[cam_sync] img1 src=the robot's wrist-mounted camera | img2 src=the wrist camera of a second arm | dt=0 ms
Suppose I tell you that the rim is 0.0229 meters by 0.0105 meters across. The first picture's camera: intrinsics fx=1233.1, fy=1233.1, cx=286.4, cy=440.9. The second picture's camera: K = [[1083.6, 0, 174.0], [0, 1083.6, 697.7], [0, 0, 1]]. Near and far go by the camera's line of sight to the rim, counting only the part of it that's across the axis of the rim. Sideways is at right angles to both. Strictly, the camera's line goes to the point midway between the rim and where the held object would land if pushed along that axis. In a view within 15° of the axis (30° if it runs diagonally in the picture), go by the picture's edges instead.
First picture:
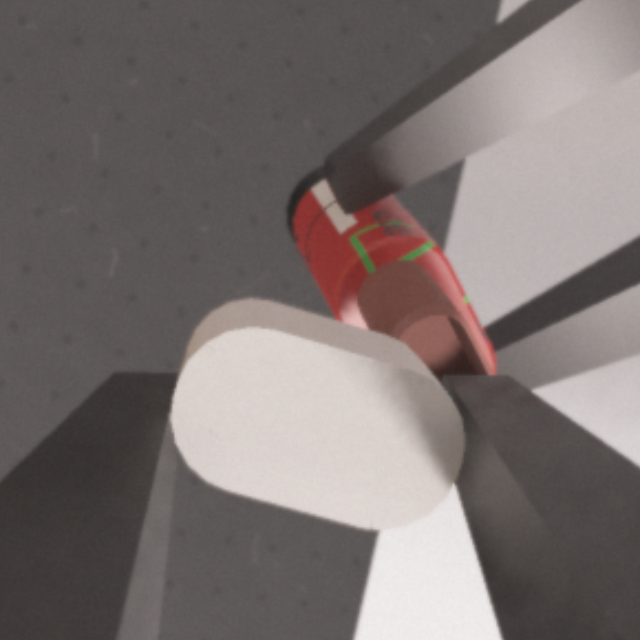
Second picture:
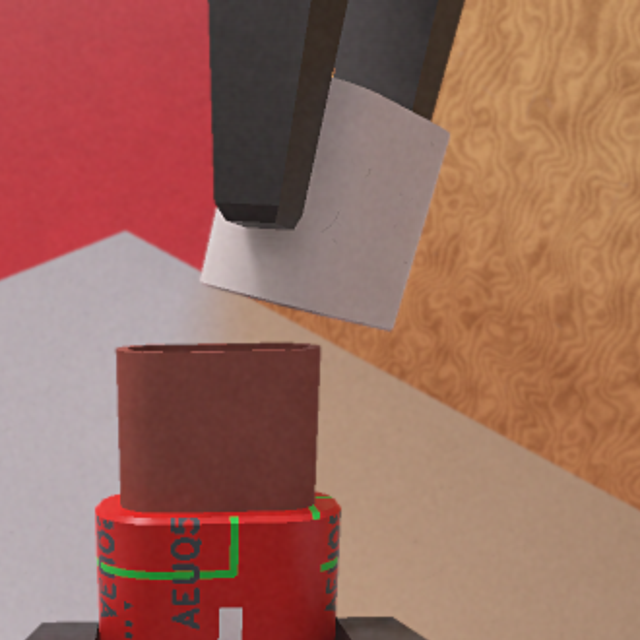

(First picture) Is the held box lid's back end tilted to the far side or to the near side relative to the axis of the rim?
Near side
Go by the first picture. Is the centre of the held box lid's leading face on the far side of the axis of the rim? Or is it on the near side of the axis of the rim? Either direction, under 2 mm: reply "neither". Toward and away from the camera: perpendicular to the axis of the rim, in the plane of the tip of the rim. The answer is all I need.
Near side
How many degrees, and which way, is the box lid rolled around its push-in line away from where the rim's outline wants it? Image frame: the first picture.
44° counterclockwise.
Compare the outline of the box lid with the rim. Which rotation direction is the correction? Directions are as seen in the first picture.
Clockwise
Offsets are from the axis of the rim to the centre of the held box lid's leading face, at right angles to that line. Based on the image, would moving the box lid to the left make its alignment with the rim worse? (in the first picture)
Yes
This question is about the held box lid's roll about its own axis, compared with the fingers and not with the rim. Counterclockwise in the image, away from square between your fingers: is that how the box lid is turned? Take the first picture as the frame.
No
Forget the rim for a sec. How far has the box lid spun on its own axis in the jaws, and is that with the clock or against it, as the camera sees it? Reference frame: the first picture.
16 degrees with the clock
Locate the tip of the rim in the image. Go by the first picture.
[452, 388]
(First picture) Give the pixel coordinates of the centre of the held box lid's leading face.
[307, 386]
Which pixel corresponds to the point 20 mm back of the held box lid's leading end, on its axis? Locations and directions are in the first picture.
[317, 424]
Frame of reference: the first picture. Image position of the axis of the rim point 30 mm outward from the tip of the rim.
[533, 507]
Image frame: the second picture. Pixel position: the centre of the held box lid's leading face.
[298, 308]
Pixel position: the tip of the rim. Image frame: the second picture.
[218, 347]
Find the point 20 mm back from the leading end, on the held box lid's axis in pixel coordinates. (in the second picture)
[345, 132]
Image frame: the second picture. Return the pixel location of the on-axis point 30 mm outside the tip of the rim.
[219, 37]
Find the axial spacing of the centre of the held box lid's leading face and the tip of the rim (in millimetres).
3 mm
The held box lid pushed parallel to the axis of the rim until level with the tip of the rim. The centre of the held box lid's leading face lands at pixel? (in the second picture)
[298, 335]
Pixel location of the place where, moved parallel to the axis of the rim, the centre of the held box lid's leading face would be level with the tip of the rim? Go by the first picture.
[303, 375]
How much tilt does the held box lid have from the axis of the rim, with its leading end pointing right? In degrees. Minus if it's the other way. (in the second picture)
-14
